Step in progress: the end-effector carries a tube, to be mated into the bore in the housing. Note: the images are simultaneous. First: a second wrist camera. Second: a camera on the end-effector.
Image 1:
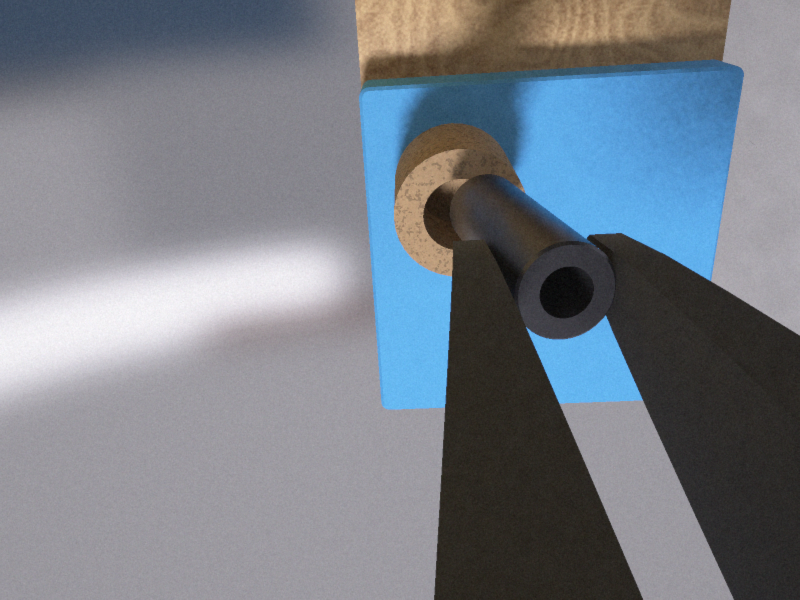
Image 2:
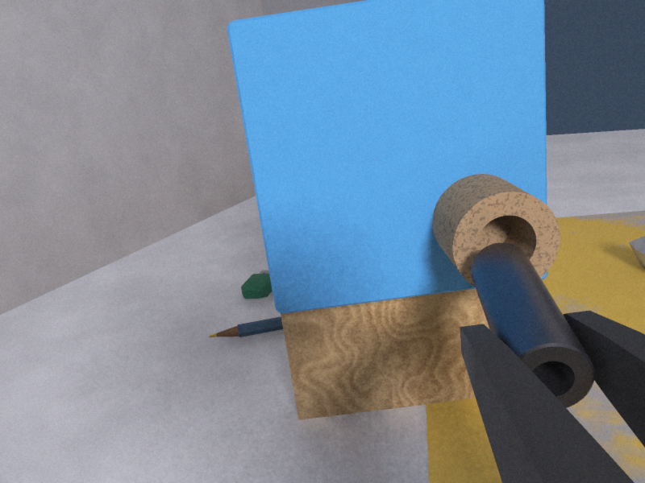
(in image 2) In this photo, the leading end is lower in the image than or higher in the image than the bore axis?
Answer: lower
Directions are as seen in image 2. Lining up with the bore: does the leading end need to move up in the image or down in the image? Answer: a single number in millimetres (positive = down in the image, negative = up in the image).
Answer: -4.5
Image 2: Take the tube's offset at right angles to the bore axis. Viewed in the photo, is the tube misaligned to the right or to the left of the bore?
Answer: Left
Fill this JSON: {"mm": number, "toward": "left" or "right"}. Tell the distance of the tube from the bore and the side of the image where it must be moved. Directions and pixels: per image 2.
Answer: {"mm": 4.2, "toward": "right"}
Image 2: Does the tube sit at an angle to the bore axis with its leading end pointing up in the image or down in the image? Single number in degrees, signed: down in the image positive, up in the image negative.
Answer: -4.9
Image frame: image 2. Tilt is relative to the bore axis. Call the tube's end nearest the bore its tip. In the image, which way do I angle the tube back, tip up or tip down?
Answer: Tip down
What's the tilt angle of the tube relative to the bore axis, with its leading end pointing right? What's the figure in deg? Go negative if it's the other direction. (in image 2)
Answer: 6.8
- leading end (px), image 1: (485, 210)
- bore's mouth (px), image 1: (460, 215)
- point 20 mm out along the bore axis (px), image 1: (468, 247)
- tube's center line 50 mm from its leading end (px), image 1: (565, 291)
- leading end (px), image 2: (500, 269)
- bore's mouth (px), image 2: (506, 244)
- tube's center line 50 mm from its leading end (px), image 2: (550, 377)
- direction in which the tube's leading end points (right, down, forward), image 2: [0.12, -0.38, 0.92]
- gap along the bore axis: 8.7 mm
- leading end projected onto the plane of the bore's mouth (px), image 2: (490, 258)
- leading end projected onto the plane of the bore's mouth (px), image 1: (481, 198)
